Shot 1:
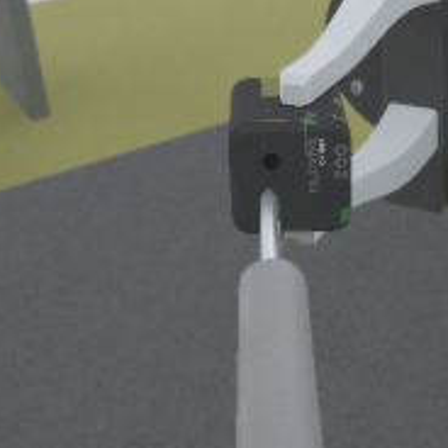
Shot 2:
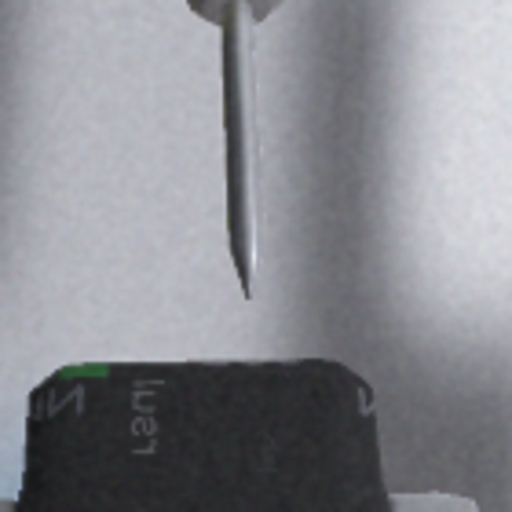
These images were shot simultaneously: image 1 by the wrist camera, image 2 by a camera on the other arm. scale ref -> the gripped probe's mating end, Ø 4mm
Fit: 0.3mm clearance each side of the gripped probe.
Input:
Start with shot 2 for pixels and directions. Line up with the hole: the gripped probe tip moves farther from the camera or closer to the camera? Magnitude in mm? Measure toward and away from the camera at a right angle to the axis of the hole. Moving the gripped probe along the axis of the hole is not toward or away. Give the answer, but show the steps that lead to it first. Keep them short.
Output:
Shot 2: tip at [249, 301], hole at [255, 433]
Shot 1: tip at [268, 188], hole at [271, 162]
Let g be the gap along the axis, d the offset away from shot 2's camera, and s the offset to the right in shot 2
s ≈ 0.0 mm
In shot 2 it looks 12.5 mm out along the axis: 0.94 g - 0.34 d = 12.5
In shot 1 it looks -1.1 mm across the axis (right is positive): -1.0 d + 0.06 s = -1.1
Solving: g = 13.7 mm, d = 1.1 mm
Answer: Closer, 1.1 mm
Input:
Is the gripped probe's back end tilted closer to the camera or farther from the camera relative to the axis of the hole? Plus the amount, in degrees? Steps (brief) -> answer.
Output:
Tip at [249, 301]
30 mm back along its center line: [238, 57]
If it were straight, that would be at [238, 57]
The difference has a component of 0.0 px closer to the camera
At about 4.83 px/mm, that's 0.0 / 4.83 = 0.0 mm
Its back end leans asin(0.0 / 30) = 0° that way
Answer: 0°
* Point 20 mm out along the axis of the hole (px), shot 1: [273, 202]
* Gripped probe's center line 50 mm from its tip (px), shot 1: [274, 324]
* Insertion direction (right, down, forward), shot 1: [0.00, -0.29, 0.96]
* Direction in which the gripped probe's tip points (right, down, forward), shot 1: [0.00, -0.29, 0.96]
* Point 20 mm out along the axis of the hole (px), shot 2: [246, 239]
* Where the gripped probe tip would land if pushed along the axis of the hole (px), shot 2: [255, 437]
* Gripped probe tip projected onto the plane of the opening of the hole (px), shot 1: [267, 162]
